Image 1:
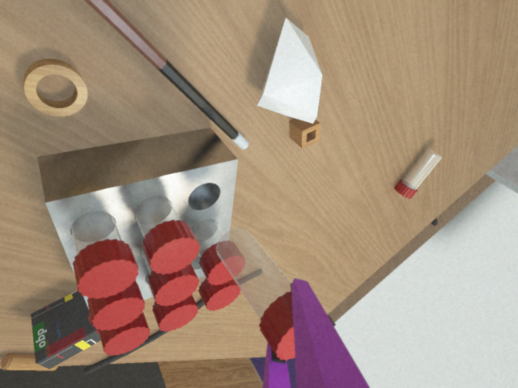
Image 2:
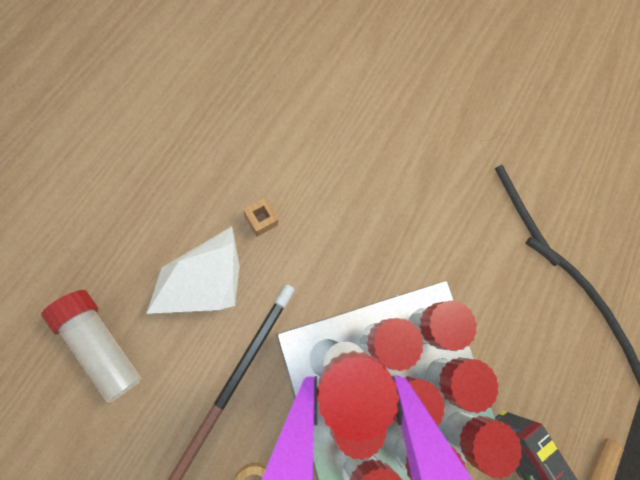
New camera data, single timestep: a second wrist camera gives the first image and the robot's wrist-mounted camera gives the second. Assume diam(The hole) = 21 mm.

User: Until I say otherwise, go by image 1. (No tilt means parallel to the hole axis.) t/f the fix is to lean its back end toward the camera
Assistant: false

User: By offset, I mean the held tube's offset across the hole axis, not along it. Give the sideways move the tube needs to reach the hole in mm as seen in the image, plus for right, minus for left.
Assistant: +1 mm

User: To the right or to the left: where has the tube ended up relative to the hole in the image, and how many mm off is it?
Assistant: To the left, 1 mm

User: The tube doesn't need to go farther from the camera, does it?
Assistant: No, it doesn't.

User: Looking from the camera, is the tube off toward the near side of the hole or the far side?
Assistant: Far side

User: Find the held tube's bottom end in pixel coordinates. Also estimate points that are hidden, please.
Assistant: (233, 242)

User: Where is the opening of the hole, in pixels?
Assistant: (204, 196)

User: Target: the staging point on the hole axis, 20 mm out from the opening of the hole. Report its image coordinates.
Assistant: (219, 218)

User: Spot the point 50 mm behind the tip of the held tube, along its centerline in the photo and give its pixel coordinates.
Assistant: (285, 313)

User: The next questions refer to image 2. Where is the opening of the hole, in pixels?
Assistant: (327, 358)

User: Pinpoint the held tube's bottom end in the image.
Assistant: (345, 363)

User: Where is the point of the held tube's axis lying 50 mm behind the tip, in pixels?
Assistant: (354, 389)

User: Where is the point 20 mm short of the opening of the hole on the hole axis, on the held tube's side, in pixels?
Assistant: (334, 361)

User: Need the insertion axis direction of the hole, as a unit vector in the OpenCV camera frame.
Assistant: [-0.15, 0.21, 0.96]

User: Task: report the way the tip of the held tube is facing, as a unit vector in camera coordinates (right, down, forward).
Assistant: [0.00, 0.14, 0.99]

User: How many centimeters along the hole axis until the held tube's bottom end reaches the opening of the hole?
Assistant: 3.7 cm

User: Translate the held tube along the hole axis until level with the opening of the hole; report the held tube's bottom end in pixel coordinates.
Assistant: (330, 357)

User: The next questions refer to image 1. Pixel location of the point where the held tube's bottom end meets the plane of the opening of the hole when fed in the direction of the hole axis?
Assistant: (204, 198)
